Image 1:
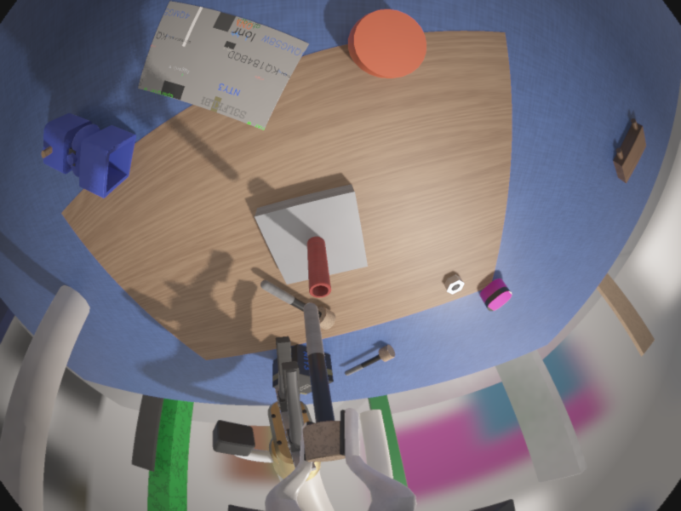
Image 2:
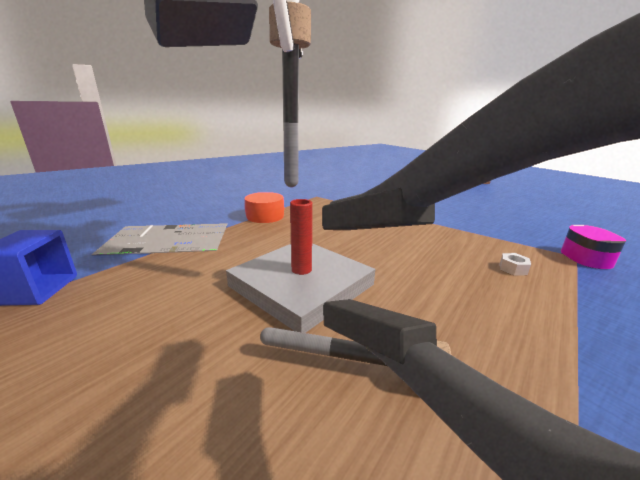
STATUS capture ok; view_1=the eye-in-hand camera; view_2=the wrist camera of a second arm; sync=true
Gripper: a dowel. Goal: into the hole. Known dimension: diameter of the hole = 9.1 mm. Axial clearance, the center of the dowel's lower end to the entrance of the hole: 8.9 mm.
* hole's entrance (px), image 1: (320, 291)
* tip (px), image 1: (310, 304)
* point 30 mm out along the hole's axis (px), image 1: (324, 338)
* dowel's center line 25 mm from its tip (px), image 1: (314, 345)
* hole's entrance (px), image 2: (301, 201)
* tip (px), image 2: (291, 187)
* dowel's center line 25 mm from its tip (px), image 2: (291, 136)
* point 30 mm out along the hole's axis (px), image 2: (300, 144)
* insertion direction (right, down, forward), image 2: [-0.02, 0.91, 0.41]
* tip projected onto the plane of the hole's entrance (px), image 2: (291, 203)
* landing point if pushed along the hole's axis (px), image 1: (309, 291)

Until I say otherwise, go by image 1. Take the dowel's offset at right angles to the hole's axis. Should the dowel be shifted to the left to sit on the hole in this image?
No

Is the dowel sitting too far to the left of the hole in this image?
Yes

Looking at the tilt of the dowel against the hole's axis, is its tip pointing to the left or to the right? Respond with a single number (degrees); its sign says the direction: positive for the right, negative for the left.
-2

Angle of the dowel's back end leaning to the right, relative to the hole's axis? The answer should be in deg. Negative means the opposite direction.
2

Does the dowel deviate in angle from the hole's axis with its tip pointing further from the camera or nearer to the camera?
further

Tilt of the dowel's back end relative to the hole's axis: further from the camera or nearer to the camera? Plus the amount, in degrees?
2° nearer

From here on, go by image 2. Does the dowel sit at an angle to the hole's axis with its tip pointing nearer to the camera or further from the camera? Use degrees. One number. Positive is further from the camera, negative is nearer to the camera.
-3
